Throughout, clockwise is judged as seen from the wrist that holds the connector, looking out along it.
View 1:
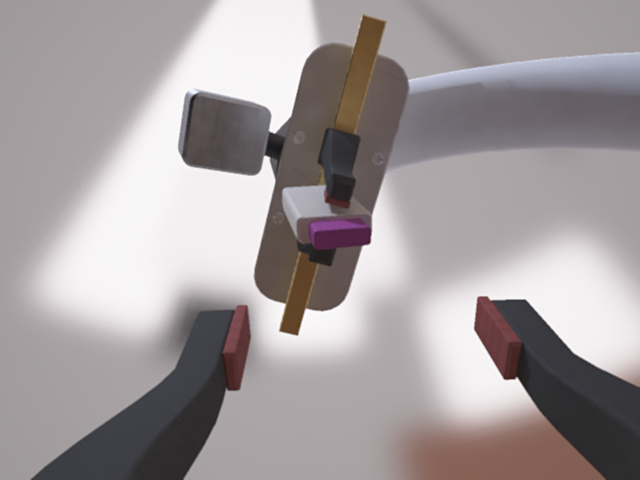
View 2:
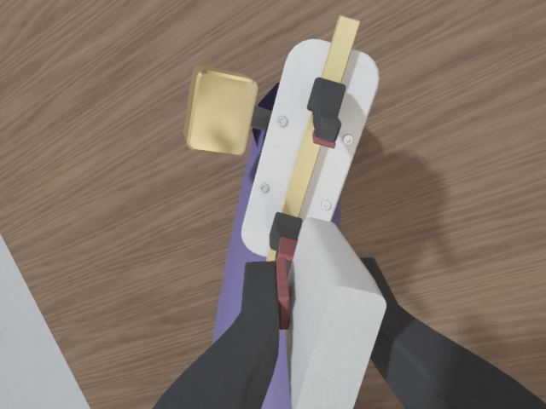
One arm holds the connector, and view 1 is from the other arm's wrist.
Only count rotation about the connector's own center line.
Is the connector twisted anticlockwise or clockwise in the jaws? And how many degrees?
16° clockwise

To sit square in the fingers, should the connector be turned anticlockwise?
Yes
